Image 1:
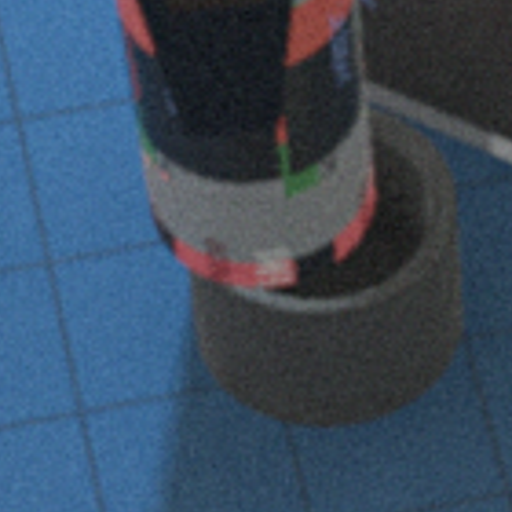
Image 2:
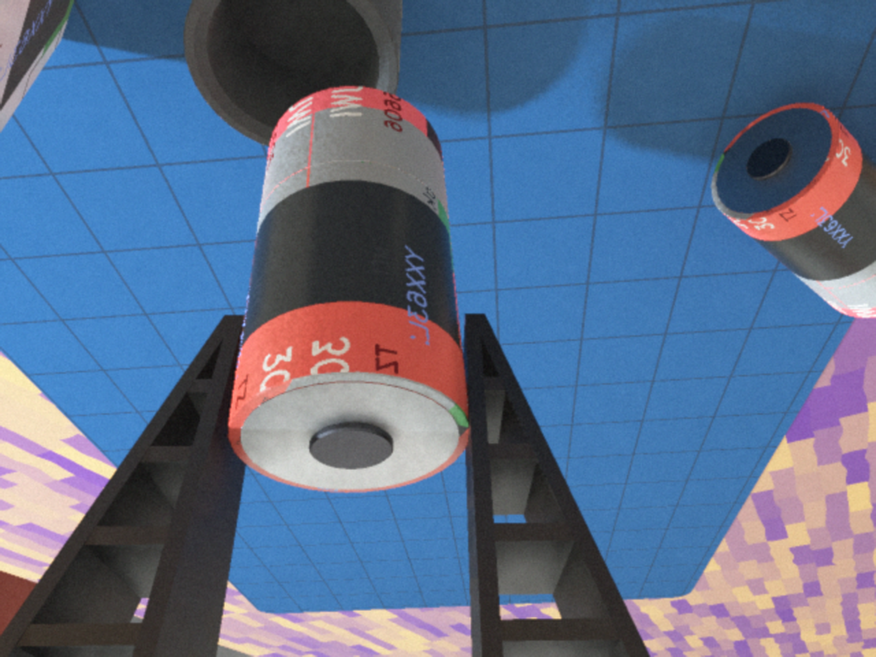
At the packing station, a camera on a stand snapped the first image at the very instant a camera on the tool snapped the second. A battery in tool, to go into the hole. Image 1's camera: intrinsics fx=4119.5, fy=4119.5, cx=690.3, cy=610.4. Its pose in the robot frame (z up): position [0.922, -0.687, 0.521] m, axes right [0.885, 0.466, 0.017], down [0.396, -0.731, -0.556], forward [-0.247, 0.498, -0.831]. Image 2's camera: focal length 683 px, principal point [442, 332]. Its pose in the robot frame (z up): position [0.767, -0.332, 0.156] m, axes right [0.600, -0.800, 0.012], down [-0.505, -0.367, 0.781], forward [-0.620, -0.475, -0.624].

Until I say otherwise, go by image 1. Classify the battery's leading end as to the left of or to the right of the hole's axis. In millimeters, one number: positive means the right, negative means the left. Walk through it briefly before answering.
Tip at [262, 197], hole at [319, 204]
Gap along the axis ≈ 19.0 mm
Pushed straight in, it lands at [271, 277]
Its miss has a component of 54.9 px to the left
Scale that way ≈ 6.58 px/mm
Offset = 54.9 / 6.58 = 8.3 mm
So: -8.3
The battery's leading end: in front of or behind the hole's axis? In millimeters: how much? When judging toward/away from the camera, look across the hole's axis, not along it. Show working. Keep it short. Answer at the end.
Image 1: tip at [262, 197], hole at [319, 204]
Image 2: tip at [357, 162], hole at [293, 67]
Let g be the gap along the axis, d the offset away from image 1's camera, and s the offset to the right in image 1
s ≈ -8.3 mm
In image 1 it looks 1.7 mm out along the axis: 0.64 g + 0.77 d + 0.01 s = 1.7
In image 2 it looks 15.4 mm across the axis (right is positive): -0.94 d - 0.33 s = 15.4
Solving: g = 19.0 mm, d = -13.5 mm
So: 13.5 mm in front
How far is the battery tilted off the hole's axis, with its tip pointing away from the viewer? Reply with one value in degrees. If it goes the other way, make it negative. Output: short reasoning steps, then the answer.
Tip at [262, 197]
10 mm back along its center line: [257, 156]
If it were straight, that would be at [257, 153]
The difference has a component of 2.8 px toward the viewer
At about 5.28 px/mm, that's 2.8 / 5.28 = 0.5 mm
Its rear end leans asin(0.5 / 10) = 3° that way, so its tip points away from the viewer
So: 3
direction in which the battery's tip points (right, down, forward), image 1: [-0.01, 0.51, 0.86]
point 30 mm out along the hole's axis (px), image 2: [271, 161]
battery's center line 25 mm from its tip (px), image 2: [355, 255]
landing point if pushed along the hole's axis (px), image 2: [363, 105]
